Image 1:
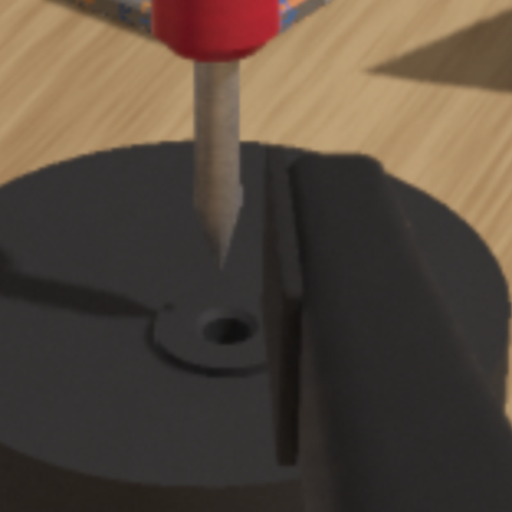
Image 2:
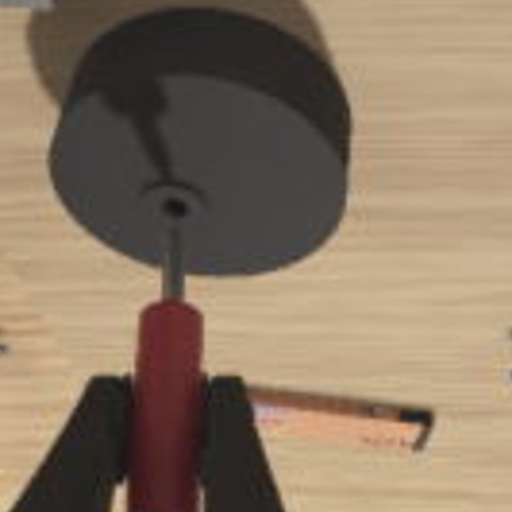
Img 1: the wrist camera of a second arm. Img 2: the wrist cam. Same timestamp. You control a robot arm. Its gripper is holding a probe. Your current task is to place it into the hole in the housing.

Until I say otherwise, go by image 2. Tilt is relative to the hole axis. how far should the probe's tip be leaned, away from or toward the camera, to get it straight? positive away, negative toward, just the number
-7°

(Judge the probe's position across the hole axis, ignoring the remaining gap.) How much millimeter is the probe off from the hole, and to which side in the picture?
1.1 mm to the right

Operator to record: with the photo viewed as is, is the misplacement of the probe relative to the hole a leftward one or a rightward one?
Rightward

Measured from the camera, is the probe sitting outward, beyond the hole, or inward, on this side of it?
Inward

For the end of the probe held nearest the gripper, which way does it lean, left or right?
right

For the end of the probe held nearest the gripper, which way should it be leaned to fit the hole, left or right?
left
